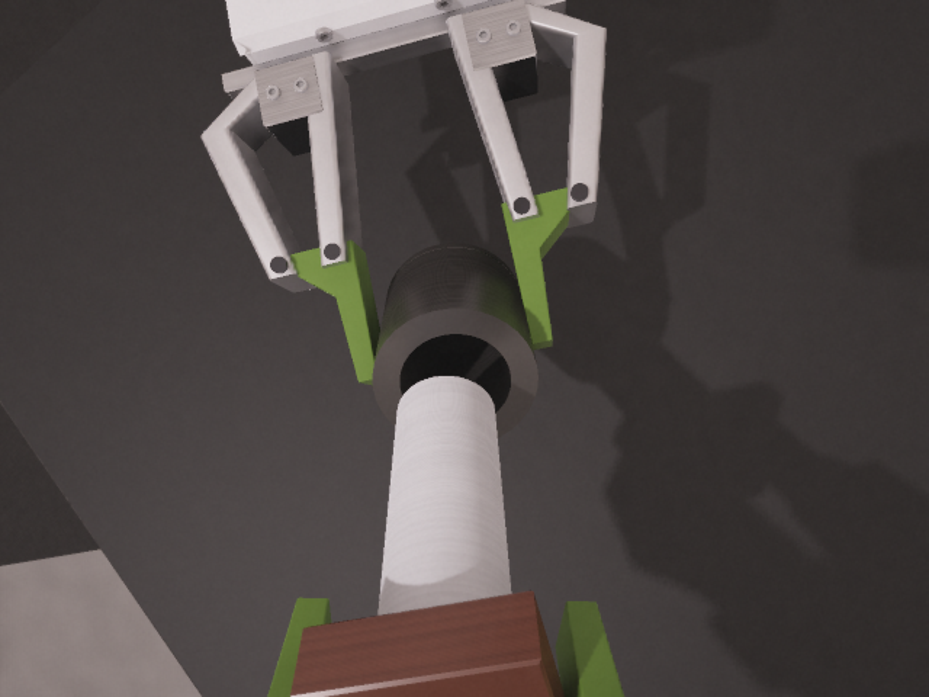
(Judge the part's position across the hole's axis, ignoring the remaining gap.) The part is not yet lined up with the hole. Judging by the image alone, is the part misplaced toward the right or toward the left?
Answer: Toward the left
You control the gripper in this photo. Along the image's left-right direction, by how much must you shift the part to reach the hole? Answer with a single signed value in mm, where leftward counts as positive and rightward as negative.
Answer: -2 mm
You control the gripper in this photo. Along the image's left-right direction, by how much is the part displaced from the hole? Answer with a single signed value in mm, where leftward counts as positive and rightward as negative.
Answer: +2 mm
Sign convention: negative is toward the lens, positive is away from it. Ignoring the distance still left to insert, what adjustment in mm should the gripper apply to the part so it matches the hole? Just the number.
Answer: -4
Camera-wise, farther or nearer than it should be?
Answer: Farther
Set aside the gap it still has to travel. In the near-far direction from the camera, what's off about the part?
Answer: It's too far from the camera.
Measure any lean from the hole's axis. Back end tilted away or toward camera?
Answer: away
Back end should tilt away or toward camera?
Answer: toward
